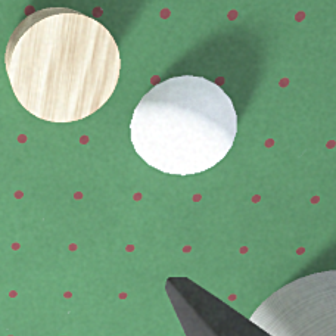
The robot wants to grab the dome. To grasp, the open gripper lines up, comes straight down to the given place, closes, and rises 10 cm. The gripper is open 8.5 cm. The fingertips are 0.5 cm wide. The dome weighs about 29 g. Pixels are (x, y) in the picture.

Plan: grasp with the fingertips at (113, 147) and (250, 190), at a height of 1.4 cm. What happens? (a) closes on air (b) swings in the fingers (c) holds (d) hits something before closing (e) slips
e
